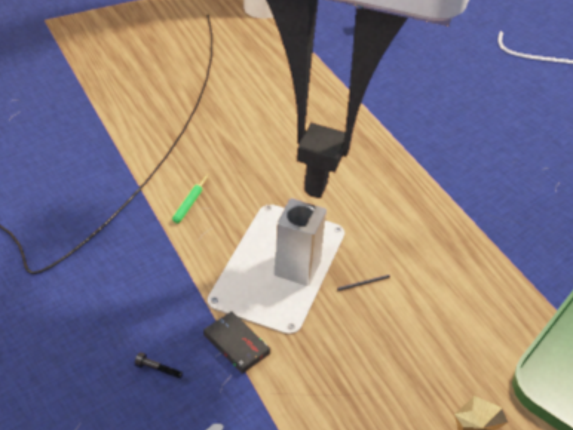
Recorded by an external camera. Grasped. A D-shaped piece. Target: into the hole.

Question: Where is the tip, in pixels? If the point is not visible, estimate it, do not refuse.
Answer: [317, 188]
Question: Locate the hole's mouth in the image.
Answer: [301, 215]
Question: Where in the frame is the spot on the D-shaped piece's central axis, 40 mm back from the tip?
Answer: [322, 146]
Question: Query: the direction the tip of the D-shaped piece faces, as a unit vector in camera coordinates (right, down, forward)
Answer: [-0.08, 0.74, 0.67]
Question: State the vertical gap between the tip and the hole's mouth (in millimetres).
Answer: 9.2 mm
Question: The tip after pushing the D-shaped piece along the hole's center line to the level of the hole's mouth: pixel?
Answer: [316, 197]
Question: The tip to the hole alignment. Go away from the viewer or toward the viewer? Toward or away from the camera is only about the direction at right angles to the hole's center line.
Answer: Toward
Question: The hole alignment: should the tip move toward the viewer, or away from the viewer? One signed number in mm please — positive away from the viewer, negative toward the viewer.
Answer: -18.6
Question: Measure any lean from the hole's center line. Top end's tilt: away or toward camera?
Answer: toward
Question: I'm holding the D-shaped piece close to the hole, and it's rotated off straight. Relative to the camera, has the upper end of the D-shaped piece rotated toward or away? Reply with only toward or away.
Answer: toward
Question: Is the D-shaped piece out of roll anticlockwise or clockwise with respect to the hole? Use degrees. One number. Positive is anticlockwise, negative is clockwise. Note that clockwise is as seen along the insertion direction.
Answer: 2
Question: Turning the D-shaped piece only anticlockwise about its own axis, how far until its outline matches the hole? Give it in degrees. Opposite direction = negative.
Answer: -2
